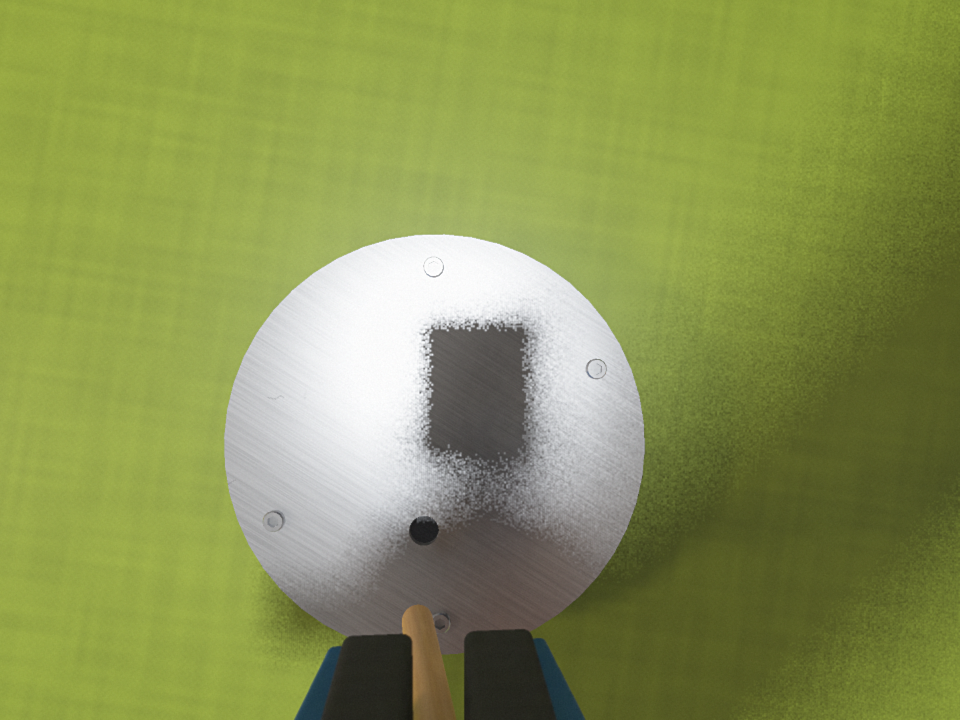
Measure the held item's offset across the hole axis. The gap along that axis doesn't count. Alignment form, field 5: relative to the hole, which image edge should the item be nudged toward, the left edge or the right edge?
Left edge
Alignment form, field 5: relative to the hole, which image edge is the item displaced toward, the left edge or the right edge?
Right edge
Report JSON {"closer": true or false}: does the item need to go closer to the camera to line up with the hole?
{"closer": true}
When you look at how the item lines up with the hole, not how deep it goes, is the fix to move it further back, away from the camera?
No
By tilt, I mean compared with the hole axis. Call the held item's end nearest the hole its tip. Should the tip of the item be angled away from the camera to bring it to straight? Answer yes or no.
no
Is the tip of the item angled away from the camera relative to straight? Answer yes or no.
yes
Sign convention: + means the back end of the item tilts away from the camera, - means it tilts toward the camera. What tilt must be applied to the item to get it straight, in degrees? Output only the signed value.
+5
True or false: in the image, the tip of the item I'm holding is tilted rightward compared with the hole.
False
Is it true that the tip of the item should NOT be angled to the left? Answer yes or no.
yes
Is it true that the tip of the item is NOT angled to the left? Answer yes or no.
no
